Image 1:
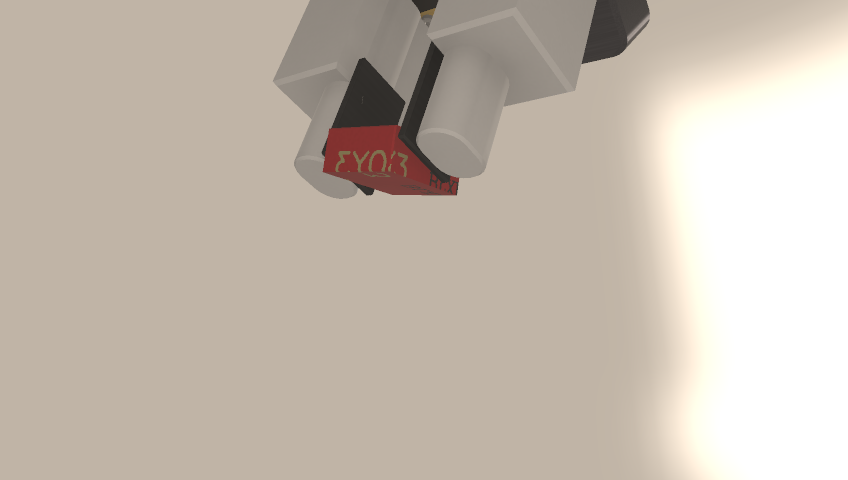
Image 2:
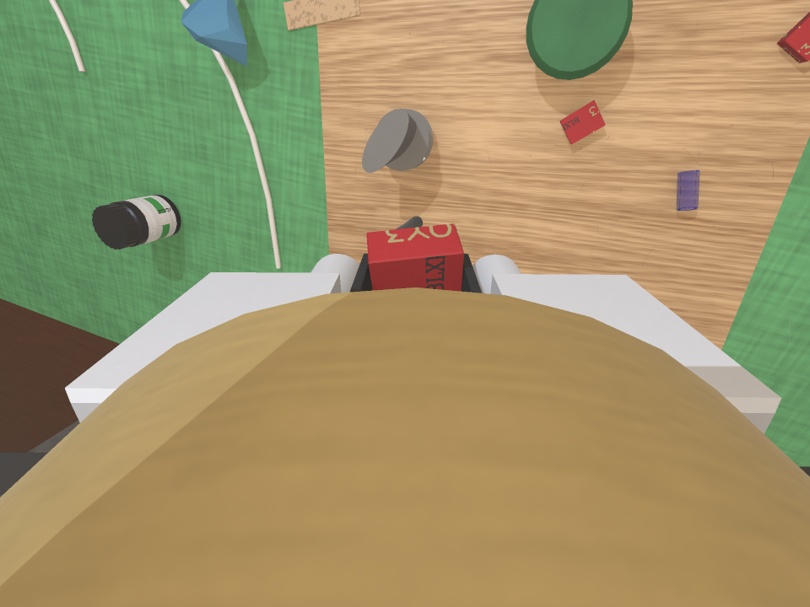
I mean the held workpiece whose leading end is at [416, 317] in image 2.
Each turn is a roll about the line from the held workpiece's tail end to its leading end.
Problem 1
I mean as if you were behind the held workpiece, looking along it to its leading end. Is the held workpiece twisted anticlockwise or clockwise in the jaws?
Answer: anticlockwise
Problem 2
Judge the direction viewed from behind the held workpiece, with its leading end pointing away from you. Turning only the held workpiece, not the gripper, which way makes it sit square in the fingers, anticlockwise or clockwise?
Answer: clockwise
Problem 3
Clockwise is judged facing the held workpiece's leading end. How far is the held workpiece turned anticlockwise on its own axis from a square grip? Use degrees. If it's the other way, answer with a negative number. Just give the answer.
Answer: -7.4
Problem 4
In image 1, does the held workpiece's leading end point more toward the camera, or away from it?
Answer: toward
